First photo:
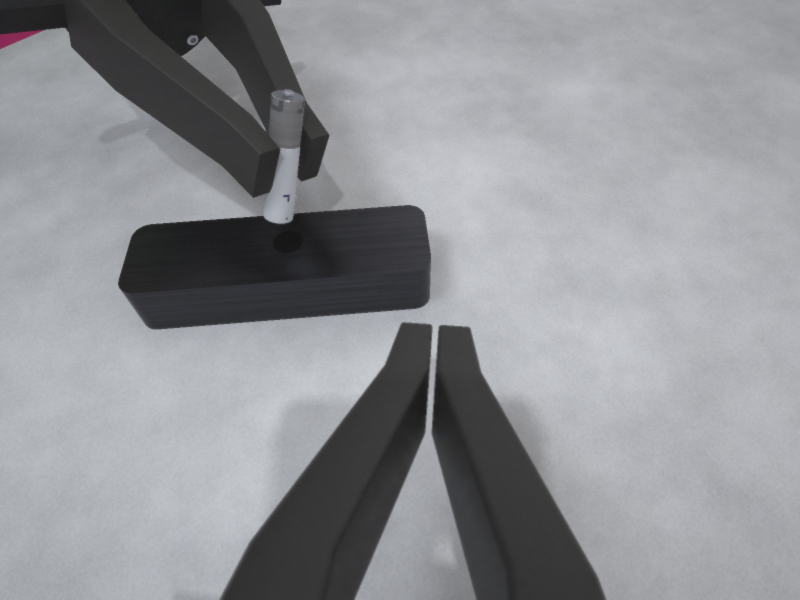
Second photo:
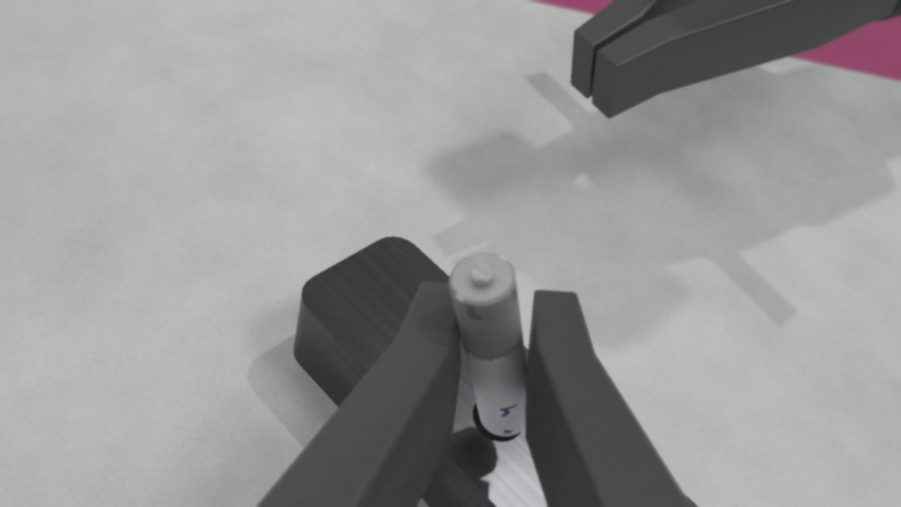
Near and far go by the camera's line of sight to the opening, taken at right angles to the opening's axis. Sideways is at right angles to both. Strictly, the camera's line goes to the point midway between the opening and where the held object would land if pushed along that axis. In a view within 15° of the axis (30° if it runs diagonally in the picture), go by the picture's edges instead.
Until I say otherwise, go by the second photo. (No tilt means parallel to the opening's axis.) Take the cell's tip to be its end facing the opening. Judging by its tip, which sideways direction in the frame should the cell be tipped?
Left
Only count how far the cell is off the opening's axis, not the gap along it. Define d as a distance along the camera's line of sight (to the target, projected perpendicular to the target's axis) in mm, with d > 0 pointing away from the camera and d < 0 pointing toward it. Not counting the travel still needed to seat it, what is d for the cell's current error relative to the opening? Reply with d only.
-4.2
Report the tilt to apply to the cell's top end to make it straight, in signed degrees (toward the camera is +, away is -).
-12°
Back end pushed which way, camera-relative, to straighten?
Away from the camera.
